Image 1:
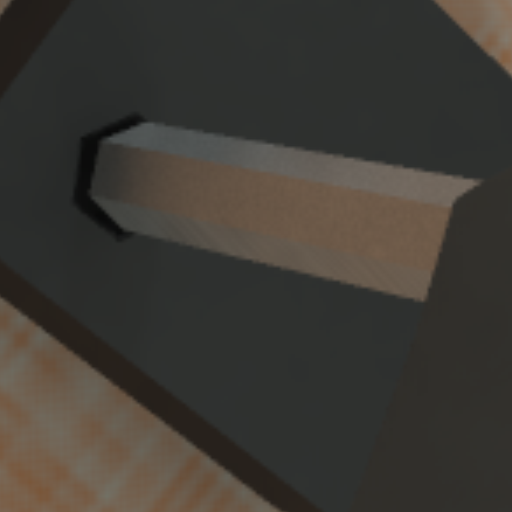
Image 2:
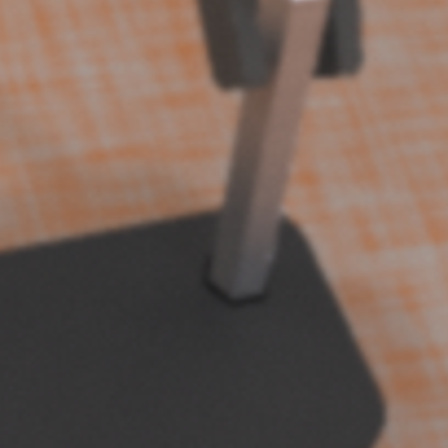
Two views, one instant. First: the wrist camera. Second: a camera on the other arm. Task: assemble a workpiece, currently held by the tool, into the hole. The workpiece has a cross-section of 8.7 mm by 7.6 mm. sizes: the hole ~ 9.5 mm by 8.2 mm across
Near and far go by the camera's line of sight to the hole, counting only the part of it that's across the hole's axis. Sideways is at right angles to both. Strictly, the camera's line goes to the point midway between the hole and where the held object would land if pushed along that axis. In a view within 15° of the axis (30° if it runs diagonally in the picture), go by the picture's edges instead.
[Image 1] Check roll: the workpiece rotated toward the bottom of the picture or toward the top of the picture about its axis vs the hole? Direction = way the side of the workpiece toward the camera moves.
Up
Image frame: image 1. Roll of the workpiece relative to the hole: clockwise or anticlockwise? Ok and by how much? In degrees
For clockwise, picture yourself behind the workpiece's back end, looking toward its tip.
Clockwise, 3.6°
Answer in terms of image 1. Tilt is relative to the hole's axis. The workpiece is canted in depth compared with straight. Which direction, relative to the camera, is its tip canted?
Toward the camera
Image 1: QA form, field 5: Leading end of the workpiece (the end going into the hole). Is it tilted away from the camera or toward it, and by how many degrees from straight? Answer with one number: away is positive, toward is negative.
-6.2°
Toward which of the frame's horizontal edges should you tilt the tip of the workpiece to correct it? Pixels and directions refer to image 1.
Toward the bottom edge
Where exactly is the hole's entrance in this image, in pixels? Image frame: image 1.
(128, 177)
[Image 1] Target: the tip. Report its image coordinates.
(131, 175)
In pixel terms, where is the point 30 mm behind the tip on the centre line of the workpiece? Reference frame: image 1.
(364, 223)
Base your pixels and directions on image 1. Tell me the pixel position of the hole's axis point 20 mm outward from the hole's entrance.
(253, 188)
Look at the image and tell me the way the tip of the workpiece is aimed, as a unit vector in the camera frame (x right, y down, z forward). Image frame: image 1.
[-0.68, -0.10, 0.72]
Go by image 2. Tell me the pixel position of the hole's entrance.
(236, 276)
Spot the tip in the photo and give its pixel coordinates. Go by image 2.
(238, 274)
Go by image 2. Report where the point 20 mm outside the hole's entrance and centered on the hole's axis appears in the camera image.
(269, 195)
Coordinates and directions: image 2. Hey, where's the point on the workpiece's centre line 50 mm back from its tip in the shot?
(281, 64)
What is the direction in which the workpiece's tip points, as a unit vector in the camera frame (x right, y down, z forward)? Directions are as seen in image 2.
[0.09, 0.57, 0.82]
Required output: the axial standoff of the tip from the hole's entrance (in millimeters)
0.6 mm
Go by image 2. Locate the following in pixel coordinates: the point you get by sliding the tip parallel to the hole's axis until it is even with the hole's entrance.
(237, 277)
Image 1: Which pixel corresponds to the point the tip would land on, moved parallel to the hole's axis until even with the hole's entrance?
(127, 174)
